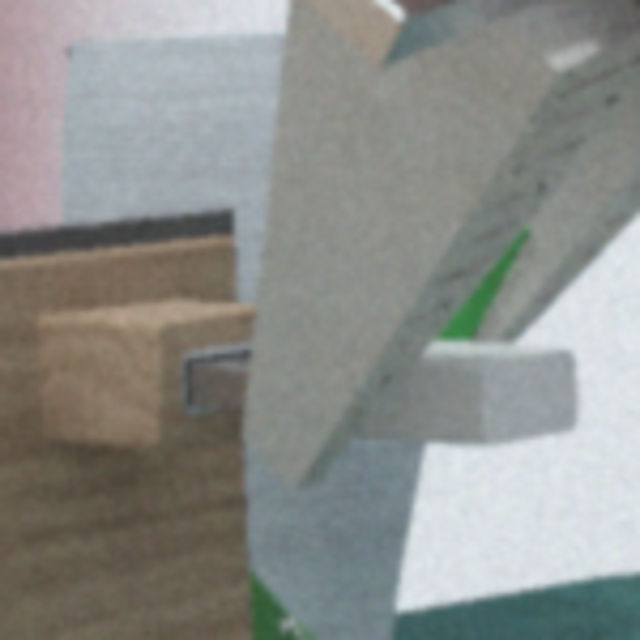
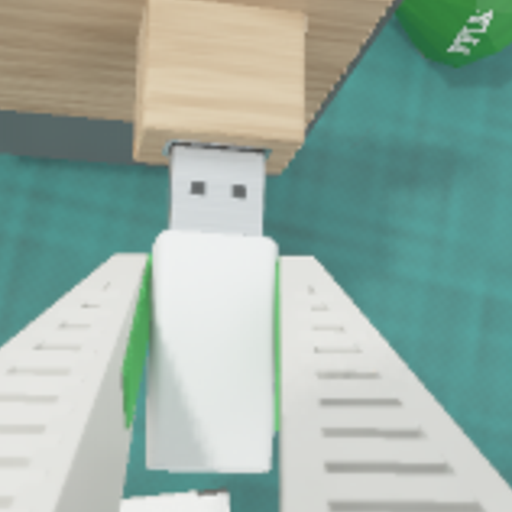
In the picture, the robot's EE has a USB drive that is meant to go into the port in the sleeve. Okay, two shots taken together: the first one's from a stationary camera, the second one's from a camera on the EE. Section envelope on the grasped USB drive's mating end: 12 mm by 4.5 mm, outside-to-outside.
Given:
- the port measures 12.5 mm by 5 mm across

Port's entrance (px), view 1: [228, 377]
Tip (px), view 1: [229, 378]
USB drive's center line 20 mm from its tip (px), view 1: [370, 387]
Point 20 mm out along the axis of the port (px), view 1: [369, 385]
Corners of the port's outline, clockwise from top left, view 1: [185, 359], [268, 347], [270, 394], [187, 407]
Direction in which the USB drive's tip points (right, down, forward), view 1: [-0.72, 0.07, 0.69]
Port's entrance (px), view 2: [216, 152]
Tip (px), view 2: [216, 153]
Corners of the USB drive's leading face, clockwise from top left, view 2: [173, 143], [264, 152], [257, 163], [168, 155]
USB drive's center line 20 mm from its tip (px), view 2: [212, 303]
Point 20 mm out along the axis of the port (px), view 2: [213, 301]
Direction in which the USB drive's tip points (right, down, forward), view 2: [0.02, -0.97, 0.22]
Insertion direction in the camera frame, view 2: [0.02, -0.97, 0.22]
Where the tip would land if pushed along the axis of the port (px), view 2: [216, 152]
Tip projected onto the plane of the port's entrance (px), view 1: [228, 378]

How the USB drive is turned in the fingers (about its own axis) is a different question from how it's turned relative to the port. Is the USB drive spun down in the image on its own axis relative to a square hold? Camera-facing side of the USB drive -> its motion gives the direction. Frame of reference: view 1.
No

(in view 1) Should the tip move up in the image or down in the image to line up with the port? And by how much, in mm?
0 mm

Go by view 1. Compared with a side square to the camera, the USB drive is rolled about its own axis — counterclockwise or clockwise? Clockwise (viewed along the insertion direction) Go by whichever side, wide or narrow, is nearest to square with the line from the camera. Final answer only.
Counterclockwise
